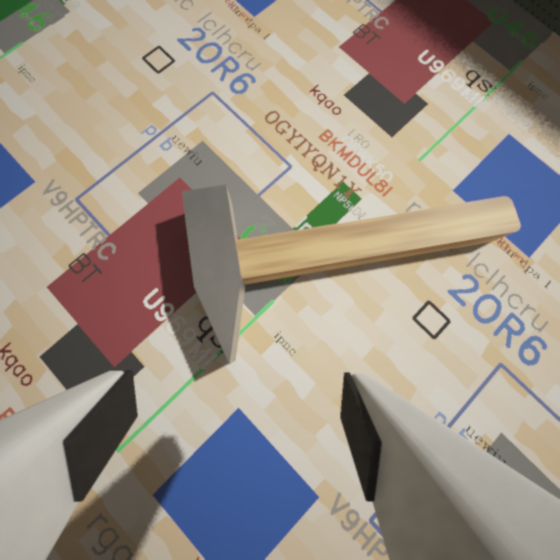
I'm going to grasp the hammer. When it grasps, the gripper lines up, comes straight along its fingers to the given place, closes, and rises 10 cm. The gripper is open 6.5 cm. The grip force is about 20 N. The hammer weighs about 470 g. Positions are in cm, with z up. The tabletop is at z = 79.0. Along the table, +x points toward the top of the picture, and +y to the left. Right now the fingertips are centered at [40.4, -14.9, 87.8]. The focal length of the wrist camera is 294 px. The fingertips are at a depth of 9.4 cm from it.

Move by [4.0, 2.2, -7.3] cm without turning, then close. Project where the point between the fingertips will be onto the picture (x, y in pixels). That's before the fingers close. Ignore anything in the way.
[216, 297]

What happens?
It's held firmly, and lifts cleanly.

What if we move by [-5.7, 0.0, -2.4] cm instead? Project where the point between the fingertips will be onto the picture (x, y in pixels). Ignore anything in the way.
[242, 545]
